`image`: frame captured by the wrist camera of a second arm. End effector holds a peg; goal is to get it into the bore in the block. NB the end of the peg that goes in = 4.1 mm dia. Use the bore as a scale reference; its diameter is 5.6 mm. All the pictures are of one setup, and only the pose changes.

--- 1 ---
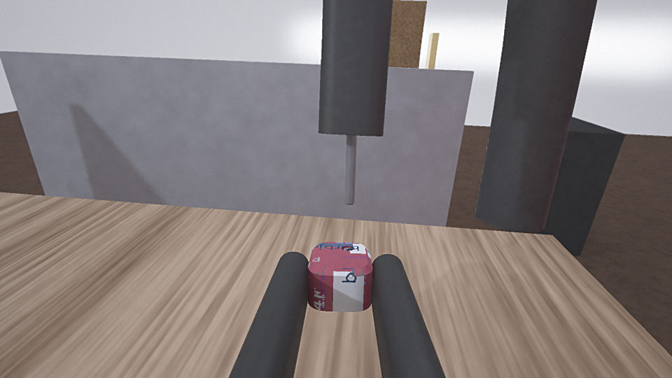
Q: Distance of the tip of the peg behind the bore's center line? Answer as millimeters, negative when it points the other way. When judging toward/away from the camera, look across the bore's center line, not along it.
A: 1.1

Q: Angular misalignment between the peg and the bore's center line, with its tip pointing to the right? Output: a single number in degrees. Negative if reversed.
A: 0

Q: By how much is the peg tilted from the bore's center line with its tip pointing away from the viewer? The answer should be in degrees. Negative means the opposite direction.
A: 0

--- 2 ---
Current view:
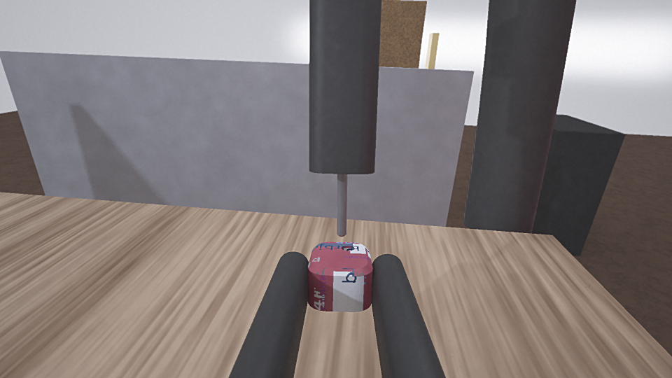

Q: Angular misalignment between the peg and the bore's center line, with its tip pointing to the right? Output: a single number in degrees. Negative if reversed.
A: 0

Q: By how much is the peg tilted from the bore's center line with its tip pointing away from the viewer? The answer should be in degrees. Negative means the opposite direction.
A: 5

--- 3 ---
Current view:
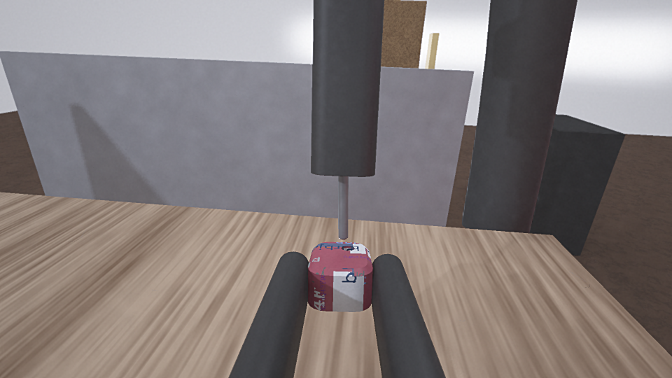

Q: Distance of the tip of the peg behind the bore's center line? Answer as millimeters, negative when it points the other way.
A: -0.7

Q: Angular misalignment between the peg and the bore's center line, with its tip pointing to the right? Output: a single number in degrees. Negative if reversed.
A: 1

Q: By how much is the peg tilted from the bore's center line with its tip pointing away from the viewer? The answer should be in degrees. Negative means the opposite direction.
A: -1

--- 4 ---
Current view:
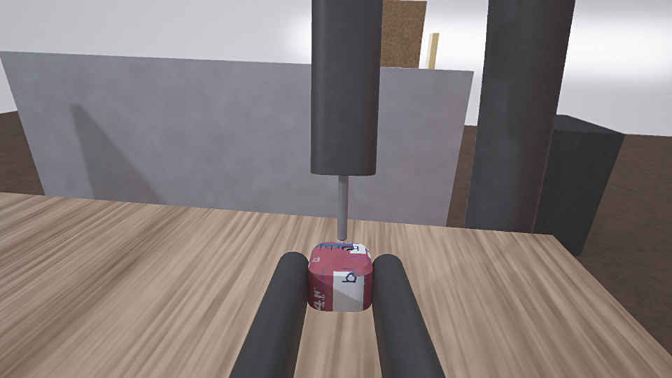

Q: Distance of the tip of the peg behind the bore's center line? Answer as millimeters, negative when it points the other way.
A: -2.7

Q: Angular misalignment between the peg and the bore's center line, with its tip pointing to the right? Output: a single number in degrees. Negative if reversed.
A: 0

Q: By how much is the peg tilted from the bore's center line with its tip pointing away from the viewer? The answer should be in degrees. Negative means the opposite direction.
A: -1

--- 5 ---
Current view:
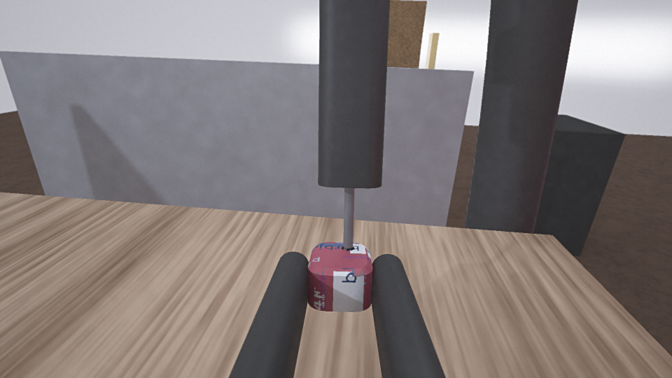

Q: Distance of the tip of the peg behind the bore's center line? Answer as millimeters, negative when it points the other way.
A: 0.0

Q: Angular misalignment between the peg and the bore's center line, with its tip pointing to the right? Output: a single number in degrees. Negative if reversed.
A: 0

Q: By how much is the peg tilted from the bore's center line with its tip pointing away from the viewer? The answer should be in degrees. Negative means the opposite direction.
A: 0

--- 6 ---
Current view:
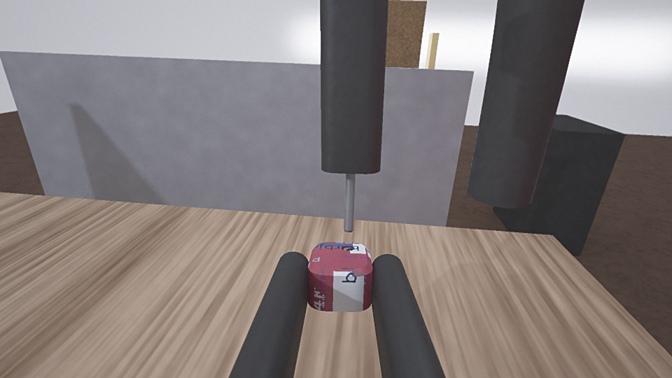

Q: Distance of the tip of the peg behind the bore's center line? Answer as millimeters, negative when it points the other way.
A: 2.4

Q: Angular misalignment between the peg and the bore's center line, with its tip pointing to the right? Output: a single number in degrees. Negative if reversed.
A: -1

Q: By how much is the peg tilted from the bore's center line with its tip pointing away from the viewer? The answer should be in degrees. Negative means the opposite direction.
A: -14
